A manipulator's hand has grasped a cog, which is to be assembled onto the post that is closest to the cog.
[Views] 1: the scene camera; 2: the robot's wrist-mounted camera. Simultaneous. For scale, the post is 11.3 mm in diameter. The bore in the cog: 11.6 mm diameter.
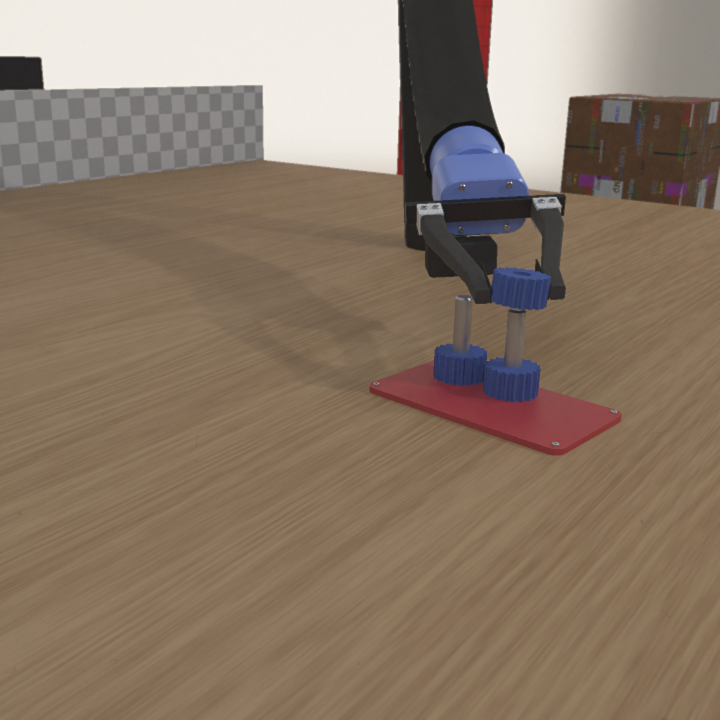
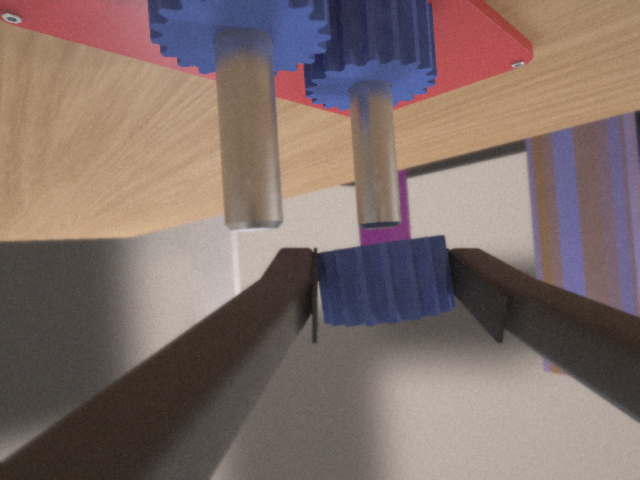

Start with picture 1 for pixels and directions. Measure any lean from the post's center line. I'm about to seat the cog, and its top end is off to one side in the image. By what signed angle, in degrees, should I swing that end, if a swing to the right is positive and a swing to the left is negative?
-4°
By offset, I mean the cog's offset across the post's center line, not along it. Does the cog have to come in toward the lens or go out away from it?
out
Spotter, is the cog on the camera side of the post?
Yes
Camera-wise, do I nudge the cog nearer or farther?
farther
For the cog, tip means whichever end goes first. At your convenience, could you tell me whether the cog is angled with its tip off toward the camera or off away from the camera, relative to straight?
Toward
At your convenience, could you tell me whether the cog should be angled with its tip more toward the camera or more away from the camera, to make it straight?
Away
